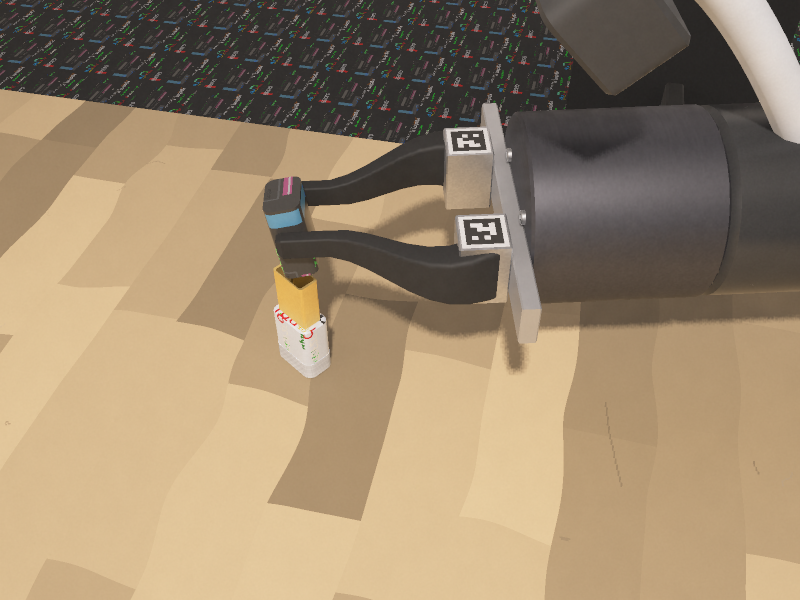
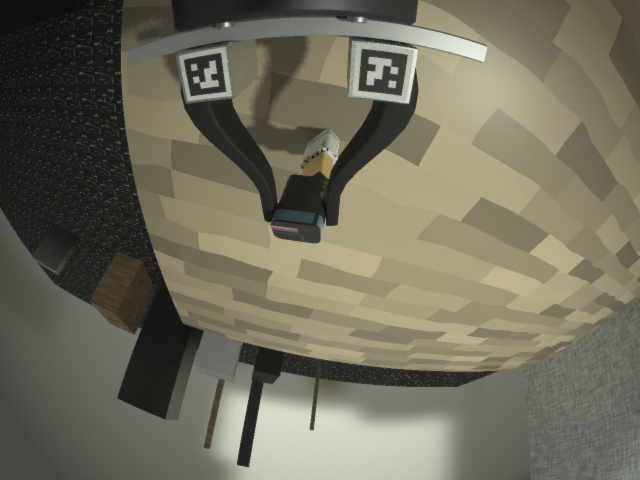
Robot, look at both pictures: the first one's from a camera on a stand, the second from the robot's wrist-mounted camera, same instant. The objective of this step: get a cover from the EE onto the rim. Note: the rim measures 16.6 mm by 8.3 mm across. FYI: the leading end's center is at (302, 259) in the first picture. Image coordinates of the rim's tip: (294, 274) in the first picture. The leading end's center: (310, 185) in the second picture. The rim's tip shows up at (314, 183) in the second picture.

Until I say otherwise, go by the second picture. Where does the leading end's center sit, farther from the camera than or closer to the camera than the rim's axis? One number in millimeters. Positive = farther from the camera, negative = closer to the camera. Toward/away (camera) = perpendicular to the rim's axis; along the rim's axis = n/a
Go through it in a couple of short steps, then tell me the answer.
The second picture: leading end at (310, 185), rim at (314, 183)
The first picture: leading end at (302, 259), rim at (294, 274)
Let g be the gap along the axis, d the offset away from the second picture's camera, and s the offset to the right in the second picture
s ≈ -1.9 mm
In the second picture it looks 1.1 mm out along the axis: 0.58 g + 0.81 d + 0.01 s = 1.1
In the first picture it looks 3.4 mm across the axis (right is positive): -0.95 d - 0.31 s = 3.4
Solving: g = 6.1 mm, d = -3.0 mm
=> -3.0

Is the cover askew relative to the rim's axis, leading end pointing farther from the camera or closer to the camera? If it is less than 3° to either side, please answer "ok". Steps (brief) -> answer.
If it were straight, the cover would be seen about 36° from end-on
It's seen about 46° from end-on
Its rear end leans 46 - 36 = 10° farther from the camera, so its leading end points closer to the camera
=> closer

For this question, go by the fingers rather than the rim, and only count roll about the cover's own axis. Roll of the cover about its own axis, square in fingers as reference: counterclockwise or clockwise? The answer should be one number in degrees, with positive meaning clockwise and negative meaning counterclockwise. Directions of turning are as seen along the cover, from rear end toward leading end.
-3

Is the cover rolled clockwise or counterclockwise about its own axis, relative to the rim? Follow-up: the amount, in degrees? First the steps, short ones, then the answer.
Across its leading end, its midline runs from (289, 183) to (331, 187)
Matched to the rim, that would run from (295, 193) to (326, 176)
So it's rolled about 40° clockwise
=> 40° clockwise
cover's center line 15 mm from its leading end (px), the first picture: (291, 226)
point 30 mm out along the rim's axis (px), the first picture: (286, 210)
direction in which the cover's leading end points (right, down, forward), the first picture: [0.16, 0.75, 0.64]
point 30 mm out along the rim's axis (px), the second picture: (306, 224)
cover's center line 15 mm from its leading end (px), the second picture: (303, 208)
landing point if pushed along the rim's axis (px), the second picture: (311, 178)
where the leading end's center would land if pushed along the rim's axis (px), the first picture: (303, 271)

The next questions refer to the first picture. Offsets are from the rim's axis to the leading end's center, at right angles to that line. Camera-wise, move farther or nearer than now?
Nearer

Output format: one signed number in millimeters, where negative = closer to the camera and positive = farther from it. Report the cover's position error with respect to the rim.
0.9
